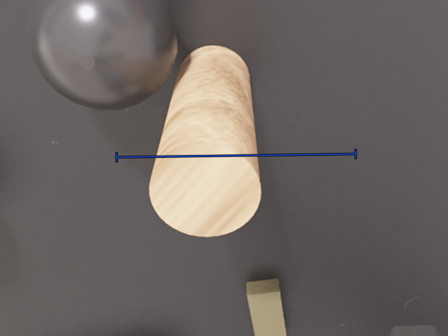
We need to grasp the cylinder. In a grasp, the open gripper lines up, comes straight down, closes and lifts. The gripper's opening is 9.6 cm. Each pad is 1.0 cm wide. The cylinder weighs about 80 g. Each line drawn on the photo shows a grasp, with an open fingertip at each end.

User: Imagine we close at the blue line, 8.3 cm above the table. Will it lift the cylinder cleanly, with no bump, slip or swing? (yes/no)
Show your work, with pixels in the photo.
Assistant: Open fingertips: (116, 157) and (355, 154)
Way in: clear.
The fingers overlap it by 2.6 cm from their tips.
Width at the pads: 4.2 cm
Once gripped, the pads press on it head-on.
Weight: about 80 g
Center of mass: (210, 125), 0.0 cm horizontally from the middle of where it's gripped
The pads can hold that.
Answer: yes
